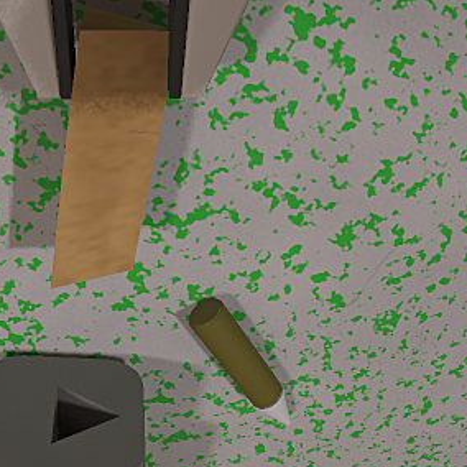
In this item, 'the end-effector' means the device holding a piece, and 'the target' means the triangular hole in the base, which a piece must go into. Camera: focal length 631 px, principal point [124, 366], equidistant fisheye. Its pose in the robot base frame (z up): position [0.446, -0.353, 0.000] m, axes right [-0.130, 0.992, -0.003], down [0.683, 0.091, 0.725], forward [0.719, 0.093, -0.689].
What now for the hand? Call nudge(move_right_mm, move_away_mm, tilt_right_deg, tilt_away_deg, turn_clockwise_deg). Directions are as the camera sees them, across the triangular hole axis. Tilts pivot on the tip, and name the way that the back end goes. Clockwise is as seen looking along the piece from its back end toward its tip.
nudge(-0.3, -5.1, -5, -2, 1)
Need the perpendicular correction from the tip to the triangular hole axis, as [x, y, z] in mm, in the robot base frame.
[0.0, -0.1, 5.1]
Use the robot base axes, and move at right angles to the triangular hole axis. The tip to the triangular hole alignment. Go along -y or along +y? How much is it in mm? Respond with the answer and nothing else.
0.1 mm -y
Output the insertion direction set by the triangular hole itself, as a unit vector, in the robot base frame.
[1.00, 0.06, 0.00]
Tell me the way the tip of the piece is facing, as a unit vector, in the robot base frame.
[1.00, -0.02, 0.04]
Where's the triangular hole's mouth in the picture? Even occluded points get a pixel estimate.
[76, 413]
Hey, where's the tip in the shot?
[80, 264]
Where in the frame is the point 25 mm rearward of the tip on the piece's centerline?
[93, 168]
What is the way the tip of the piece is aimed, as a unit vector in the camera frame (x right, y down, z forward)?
[-0.15, 0.71, 0.69]
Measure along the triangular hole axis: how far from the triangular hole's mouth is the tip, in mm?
48.6 mm
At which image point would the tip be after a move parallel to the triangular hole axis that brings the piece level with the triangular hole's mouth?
[77, 399]
